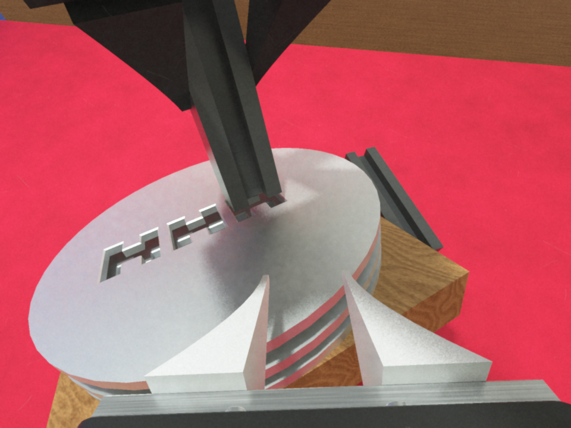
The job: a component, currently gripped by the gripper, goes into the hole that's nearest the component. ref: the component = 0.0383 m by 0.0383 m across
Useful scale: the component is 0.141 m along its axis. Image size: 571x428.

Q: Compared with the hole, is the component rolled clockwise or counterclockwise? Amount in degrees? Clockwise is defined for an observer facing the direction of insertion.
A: 0 degrees

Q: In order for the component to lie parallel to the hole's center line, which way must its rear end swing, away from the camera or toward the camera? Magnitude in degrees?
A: 0 degrees

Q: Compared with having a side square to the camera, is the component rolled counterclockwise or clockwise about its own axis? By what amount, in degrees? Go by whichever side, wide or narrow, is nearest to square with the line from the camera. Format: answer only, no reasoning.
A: Counterclockwise, 11 degrees

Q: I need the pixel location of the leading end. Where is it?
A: [250, 192]

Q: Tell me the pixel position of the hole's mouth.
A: [253, 200]

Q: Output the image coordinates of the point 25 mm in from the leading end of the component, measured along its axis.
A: [241, 163]

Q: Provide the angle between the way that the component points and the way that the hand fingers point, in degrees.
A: 58 degrees

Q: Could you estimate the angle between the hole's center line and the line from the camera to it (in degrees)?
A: 61 degrees

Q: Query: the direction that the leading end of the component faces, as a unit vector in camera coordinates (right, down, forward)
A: [0.21, 0.81, 0.55]

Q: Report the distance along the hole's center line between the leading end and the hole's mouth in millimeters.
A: 8.1 mm

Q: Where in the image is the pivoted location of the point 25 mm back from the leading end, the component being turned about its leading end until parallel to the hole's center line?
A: [241, 163]

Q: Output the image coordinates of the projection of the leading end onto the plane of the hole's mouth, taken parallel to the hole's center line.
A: [253, 200]
